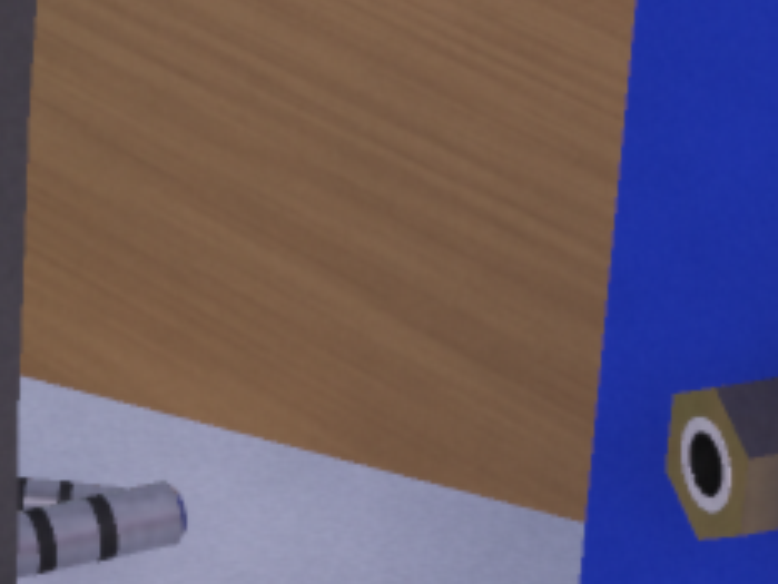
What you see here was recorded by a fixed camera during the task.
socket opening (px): (706, 464)
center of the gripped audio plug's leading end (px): (178, 511)
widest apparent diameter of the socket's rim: 67 px
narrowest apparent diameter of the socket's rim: 32 px
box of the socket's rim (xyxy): [689, 431, 723, 497]
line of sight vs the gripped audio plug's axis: 71°
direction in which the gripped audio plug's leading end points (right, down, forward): [0.94, -0.17, 0.28]
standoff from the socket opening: 0.0329 m
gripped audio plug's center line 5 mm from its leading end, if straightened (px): (93, 524)
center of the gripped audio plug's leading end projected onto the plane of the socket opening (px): (711, 424)
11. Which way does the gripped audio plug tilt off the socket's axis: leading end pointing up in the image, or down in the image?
up
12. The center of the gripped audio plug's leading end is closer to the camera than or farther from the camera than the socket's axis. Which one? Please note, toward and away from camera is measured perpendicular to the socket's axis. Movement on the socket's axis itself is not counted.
closer
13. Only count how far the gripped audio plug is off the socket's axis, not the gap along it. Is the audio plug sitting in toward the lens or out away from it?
in
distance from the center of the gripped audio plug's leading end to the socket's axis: 0.0026 m
